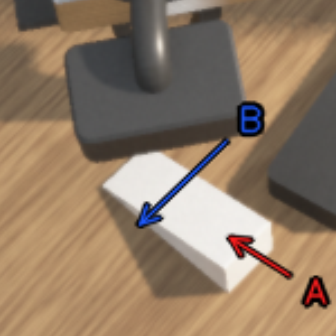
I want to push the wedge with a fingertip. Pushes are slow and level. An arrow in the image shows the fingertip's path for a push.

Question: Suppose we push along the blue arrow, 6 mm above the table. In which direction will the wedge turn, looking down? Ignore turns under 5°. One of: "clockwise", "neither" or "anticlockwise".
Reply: anticlockwise
